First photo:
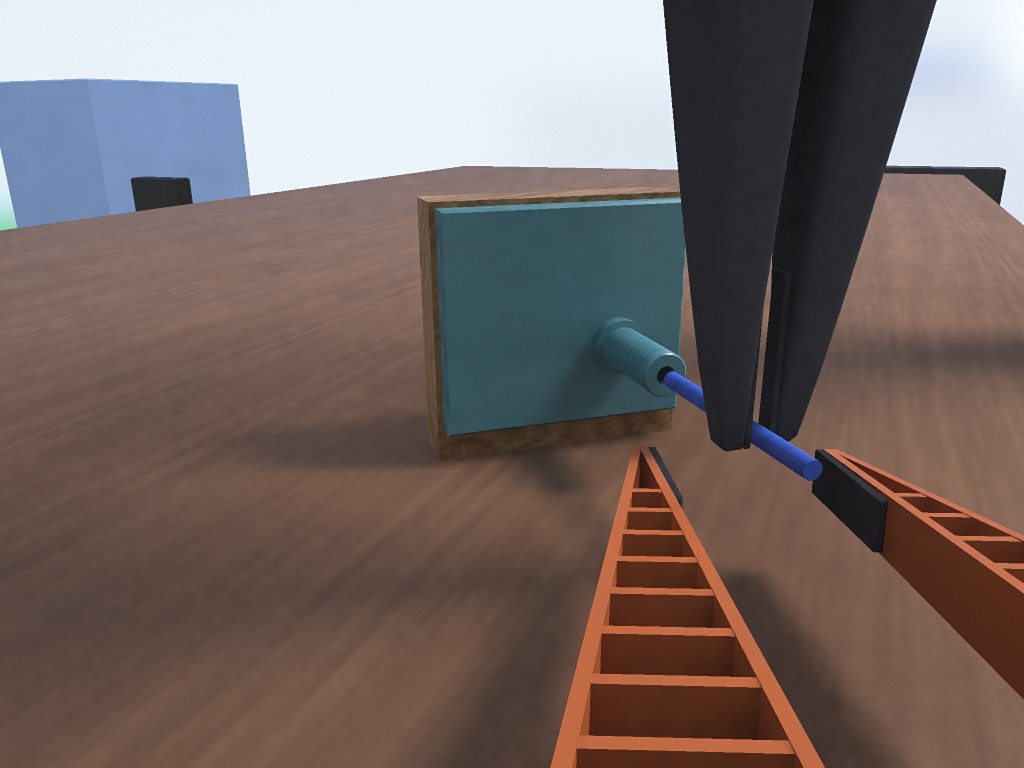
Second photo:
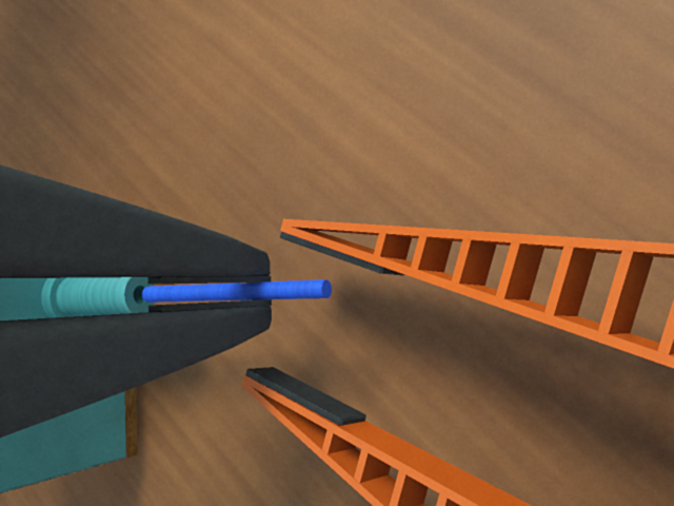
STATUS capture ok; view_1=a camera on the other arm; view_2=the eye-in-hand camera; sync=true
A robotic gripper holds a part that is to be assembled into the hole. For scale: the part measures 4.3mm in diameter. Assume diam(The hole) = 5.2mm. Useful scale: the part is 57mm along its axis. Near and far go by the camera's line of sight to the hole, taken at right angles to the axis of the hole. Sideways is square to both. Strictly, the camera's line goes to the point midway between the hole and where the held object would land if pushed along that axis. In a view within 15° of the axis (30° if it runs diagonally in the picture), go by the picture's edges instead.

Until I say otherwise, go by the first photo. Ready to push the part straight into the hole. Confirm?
Yes. It's lined up and straight, so slide it straight in.
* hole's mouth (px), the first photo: (666, 375)
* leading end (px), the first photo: (671, 379)
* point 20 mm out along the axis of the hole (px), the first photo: (705, 400)
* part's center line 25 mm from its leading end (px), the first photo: (723, 412)
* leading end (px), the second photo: (148, 294)
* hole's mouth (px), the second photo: (140, 294)
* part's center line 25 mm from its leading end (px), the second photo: (219, 292)
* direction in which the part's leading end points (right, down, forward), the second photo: [-0.86, 0.05, 0.52]
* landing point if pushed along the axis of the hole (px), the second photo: (140, 294)
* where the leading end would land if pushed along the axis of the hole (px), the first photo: (665, 376)
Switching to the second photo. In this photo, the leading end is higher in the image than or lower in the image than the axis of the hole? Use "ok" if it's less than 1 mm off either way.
ok
